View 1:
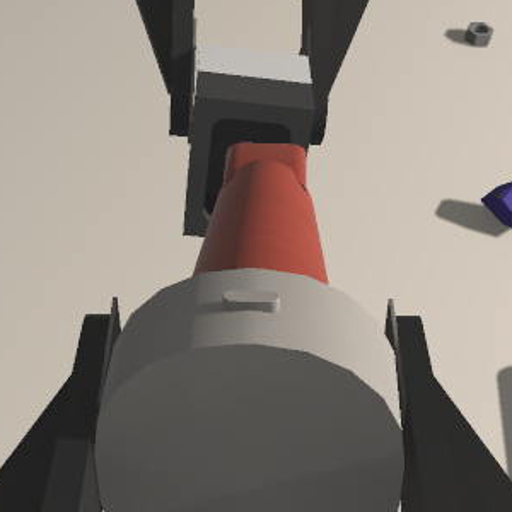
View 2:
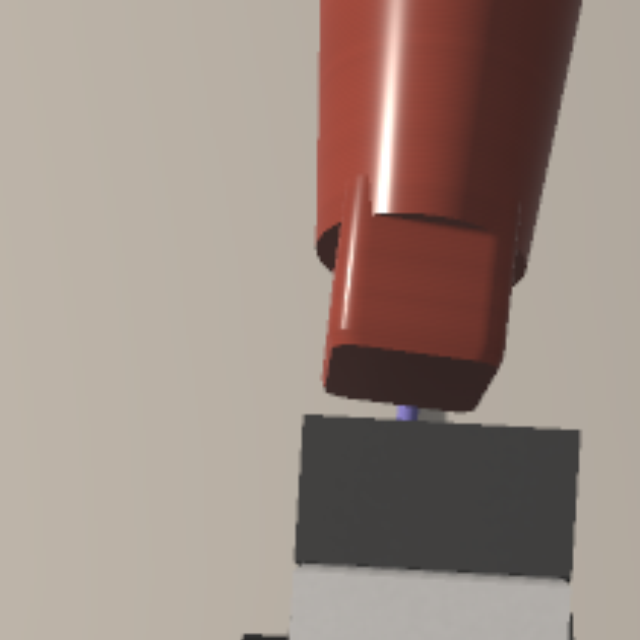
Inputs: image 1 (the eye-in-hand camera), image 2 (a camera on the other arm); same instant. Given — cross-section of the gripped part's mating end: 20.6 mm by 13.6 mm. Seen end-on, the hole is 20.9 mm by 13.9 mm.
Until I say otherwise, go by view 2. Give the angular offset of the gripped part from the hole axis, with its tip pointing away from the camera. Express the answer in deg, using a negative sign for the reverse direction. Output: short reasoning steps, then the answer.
Tip at (407, 380)
20 mm back along its center line: (434, 137)
If it were straight, that would be at (422, 133)
The difference has a component of 2.8 px away from the camera
At about 3.93 px/mm, that's 2.8 / 3.93 = 0.7 mm
Its back end leans asin(0.7 / 20) = 2° that way, so its tip points toward the camera
So: -2
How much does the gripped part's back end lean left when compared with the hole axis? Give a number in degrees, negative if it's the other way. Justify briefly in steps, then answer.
Tip at (407, 380)
20 mm back along its center line: (434, 137)
If it were straight, that would be at (422, 133)
The difference has a component of 12.1 px right
At about 12.36 px/mm, that's 12.1 / 12.36 = 1.0 mm
Its back end leans asin(1.0 / 20) = 3° that way, so its tip points left
So: -3
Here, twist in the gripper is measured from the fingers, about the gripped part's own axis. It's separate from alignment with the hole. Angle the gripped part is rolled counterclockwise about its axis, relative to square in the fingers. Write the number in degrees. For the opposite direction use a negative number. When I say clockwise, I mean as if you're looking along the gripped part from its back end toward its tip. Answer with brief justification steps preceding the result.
Across its tip, its midline runs from (327, 370) to (486, 391)
Square in the fingers, that would run from (327, 370) to (486, 391)
So it's rolled about 0°
So: 0
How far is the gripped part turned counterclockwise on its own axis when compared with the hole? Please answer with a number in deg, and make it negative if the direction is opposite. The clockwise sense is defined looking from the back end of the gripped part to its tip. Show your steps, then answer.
Across its tip, its midline runs from (327, 370) to (486, 391)
Matched to the hole, that would run from (327, 372) to (486, 389)
So it's rolled about 7° counterclockwise
So: 7
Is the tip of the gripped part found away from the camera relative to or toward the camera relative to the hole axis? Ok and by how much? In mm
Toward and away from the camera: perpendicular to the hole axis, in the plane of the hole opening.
away, 0.4 mm
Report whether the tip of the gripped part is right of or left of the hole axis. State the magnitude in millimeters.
left, 3.5 mm
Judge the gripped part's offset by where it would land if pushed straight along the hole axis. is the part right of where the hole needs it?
no
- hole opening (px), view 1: (246, 175)
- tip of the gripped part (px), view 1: (266, 193)
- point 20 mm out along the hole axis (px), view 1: (247, 234)
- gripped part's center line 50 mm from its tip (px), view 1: (255, 382)
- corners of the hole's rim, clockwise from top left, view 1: (213, 116), (293, 125), (276, 229), (202, 221)
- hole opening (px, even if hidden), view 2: (446, 450)
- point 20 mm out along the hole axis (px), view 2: (461, 203)
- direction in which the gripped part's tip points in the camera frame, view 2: [-0.11, 0.99, -0.04]
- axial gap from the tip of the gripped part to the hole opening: 5.5 mm
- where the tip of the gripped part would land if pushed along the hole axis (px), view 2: (403, 448)
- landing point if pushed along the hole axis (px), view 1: (265, 178)
